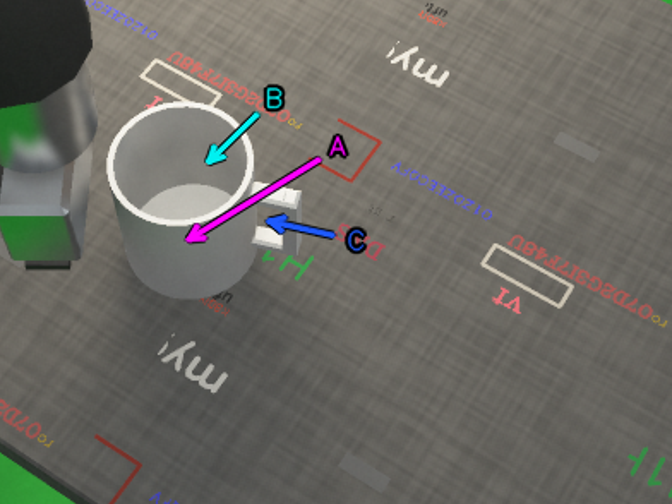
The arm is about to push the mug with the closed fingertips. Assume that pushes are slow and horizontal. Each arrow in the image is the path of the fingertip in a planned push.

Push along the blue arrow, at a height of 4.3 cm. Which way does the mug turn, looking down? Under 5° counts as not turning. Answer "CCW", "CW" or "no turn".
no turn
